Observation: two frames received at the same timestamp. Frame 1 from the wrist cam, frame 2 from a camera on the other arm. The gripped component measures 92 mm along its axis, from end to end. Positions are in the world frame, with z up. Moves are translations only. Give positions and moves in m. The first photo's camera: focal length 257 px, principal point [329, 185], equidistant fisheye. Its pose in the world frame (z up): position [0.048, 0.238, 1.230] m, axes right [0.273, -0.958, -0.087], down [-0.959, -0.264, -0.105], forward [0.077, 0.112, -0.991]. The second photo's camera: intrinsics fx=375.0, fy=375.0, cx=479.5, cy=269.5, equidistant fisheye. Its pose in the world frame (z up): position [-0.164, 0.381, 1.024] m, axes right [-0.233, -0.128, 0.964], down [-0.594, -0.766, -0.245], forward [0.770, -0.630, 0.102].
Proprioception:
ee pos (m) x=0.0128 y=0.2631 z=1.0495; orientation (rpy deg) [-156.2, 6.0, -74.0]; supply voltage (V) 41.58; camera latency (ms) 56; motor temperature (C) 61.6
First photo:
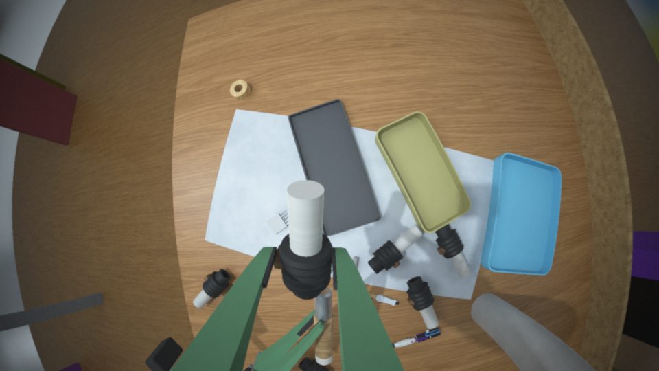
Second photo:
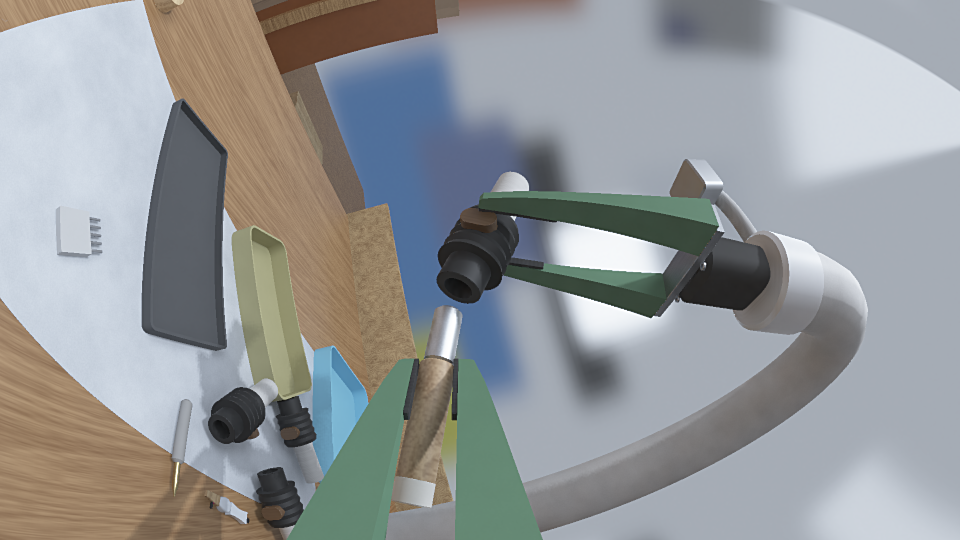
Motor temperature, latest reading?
61.6 C
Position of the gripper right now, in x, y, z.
x=0.0128 y=0.2631 z=1.0495
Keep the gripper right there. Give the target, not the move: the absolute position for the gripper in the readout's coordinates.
x=0.0128 y=0.2631 z=1.0495
